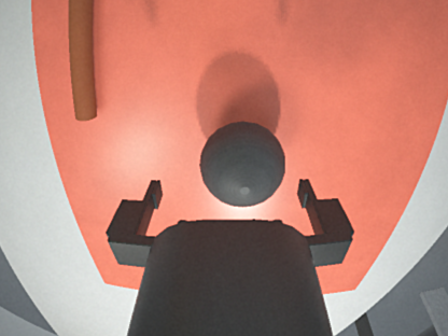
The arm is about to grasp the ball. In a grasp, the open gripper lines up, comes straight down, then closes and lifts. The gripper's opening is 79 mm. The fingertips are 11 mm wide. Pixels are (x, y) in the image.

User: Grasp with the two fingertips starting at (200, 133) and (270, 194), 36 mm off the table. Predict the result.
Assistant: It's held firmly, and lifts cleanly.
